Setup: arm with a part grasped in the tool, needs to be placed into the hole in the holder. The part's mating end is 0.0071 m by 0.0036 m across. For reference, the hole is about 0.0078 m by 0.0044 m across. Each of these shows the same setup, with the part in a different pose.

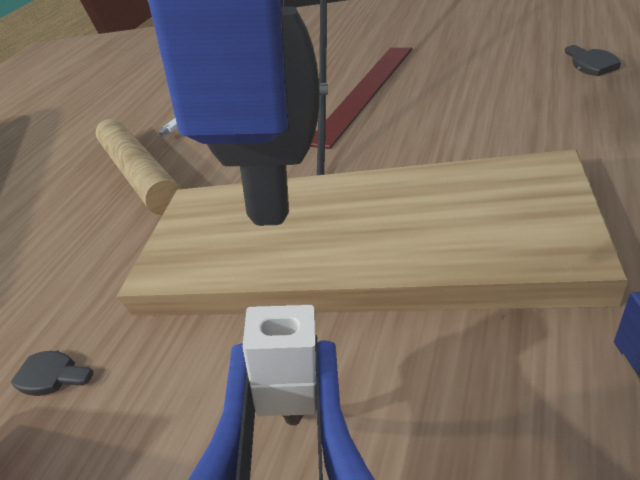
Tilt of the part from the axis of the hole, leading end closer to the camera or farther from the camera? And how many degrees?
0°
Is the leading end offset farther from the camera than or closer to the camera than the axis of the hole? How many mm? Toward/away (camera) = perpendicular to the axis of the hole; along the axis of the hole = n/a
0.0 mm
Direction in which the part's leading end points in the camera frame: [0.01, 0.75, 0.66]

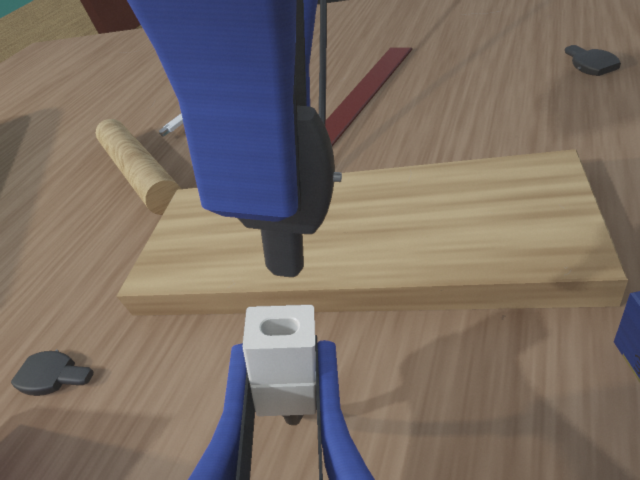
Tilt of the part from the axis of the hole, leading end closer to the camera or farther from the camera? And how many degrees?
4° farther
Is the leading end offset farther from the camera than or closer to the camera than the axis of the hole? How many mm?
0.6 mm closer
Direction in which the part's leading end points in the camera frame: [0.01, 0.71, 0.71]

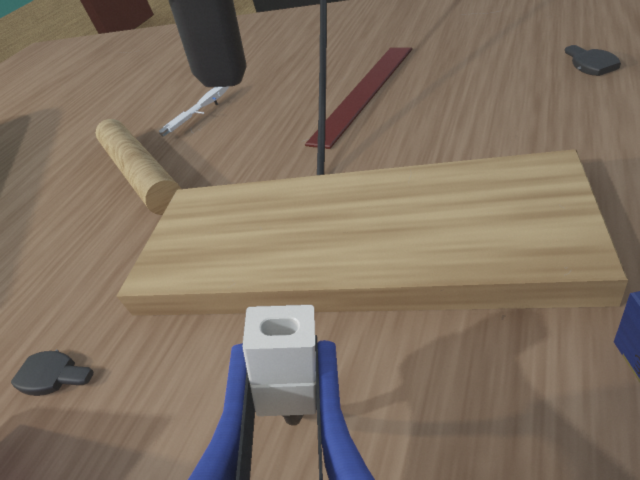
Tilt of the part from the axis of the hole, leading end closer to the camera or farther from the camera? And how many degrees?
13° farther
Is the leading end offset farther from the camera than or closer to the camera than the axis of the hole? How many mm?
0.8 mm closer
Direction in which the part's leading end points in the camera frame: [0.06, 0.58, 0.81]

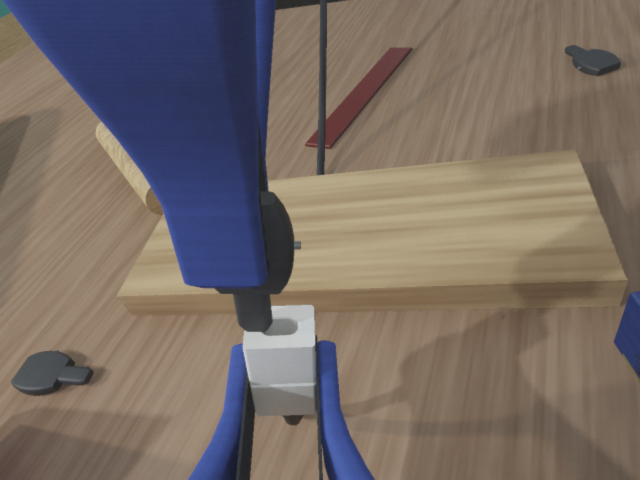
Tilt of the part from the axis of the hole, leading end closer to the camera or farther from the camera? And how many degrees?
0°
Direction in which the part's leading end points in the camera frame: [0.00, 0.76, 0.65]

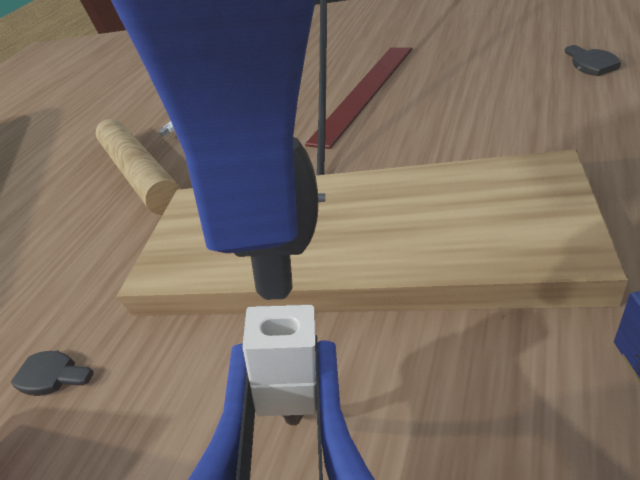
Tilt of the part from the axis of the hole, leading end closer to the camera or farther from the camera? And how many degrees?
0°
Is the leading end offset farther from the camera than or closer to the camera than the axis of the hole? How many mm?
0.2 mm closer
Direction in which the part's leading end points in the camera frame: [0.01, 0.75, 0.66]

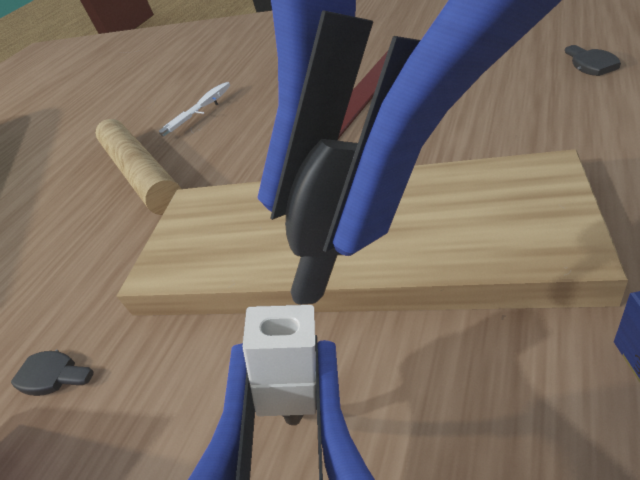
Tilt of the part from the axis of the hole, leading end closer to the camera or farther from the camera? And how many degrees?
9° closer
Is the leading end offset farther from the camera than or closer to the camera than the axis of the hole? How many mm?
0.2 mm farther
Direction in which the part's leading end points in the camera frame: [-0.27, 0.84, 0.48]

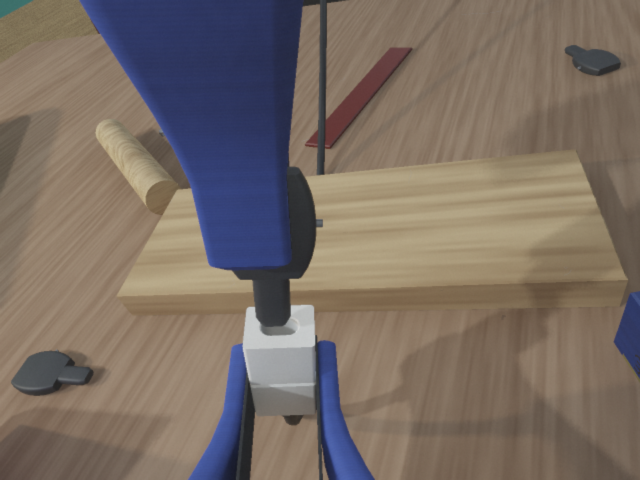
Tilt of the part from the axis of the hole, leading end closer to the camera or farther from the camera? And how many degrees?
10° closer
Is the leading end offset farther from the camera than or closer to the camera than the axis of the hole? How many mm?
0.9 mm closer
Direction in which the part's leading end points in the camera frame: [0.00, 0.86, 0.51]
